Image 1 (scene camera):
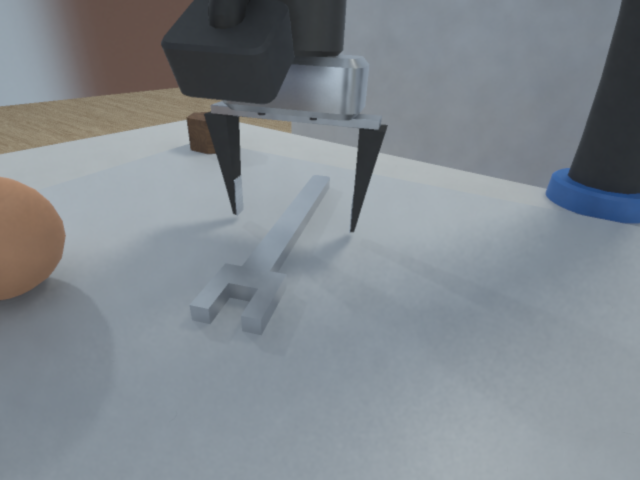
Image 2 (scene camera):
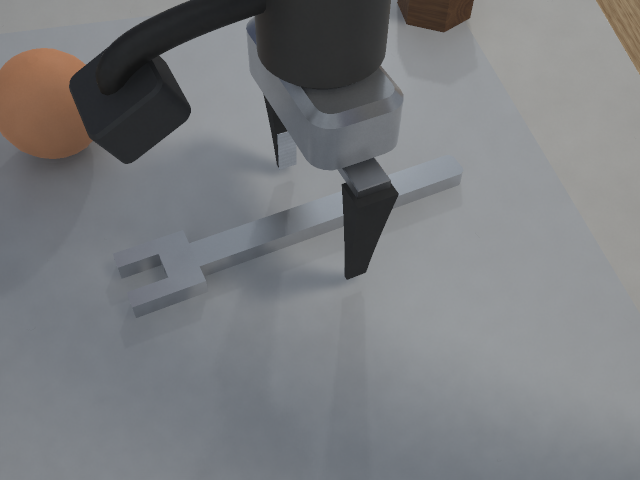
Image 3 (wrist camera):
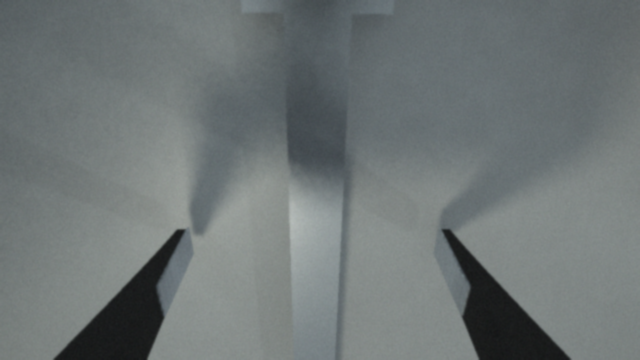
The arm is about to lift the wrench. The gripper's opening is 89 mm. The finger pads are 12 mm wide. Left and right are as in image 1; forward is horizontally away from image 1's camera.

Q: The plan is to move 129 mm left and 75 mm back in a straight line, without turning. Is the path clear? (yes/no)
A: no
